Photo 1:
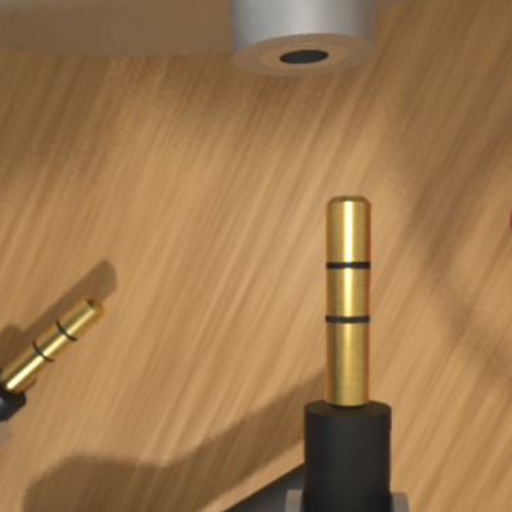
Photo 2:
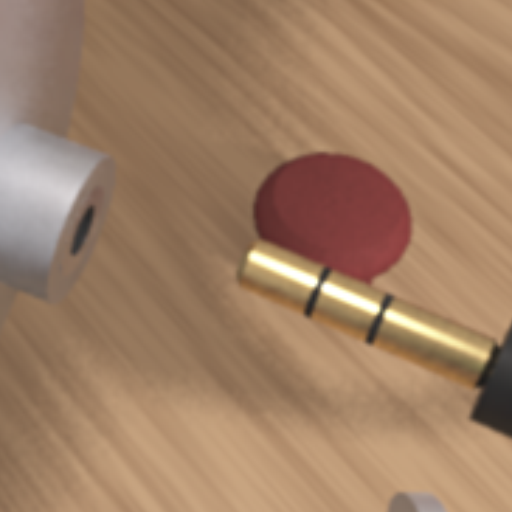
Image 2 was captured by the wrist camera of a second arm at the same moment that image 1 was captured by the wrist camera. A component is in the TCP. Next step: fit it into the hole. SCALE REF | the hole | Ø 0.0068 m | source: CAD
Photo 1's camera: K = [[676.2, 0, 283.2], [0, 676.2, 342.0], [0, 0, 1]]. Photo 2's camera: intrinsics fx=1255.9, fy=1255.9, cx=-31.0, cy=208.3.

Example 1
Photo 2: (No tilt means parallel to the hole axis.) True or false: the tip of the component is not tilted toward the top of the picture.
False
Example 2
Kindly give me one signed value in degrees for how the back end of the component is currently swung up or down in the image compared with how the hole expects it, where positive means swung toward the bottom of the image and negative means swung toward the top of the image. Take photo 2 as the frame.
+2°
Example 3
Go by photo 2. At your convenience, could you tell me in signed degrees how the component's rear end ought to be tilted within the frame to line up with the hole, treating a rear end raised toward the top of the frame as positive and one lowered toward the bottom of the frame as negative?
+2°
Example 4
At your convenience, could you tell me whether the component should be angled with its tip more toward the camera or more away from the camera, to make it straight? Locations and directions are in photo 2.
Toward
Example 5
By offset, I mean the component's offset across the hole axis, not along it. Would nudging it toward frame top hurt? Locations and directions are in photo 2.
Yes
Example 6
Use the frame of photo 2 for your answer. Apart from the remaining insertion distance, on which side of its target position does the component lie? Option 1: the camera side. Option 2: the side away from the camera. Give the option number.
2
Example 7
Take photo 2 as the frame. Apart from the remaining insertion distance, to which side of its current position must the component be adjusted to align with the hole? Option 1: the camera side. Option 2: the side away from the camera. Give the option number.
1
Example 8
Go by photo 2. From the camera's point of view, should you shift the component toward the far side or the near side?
The near side
